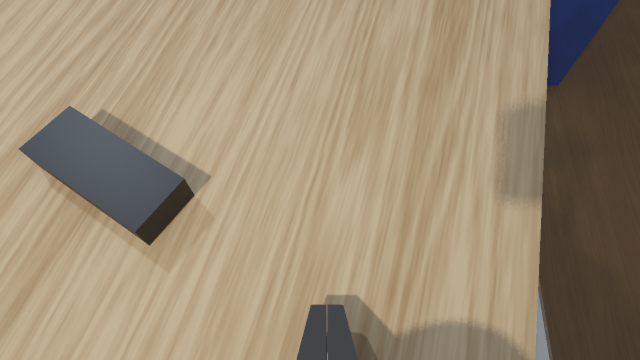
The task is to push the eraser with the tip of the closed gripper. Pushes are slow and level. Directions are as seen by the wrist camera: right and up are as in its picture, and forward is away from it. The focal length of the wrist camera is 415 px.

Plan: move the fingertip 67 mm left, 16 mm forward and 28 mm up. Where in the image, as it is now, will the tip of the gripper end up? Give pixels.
(130, 214)

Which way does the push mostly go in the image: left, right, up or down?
left

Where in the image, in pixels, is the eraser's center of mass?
(107, 172)

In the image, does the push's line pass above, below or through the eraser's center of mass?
Below it

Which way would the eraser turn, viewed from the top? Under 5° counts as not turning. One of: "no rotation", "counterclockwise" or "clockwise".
clockwise
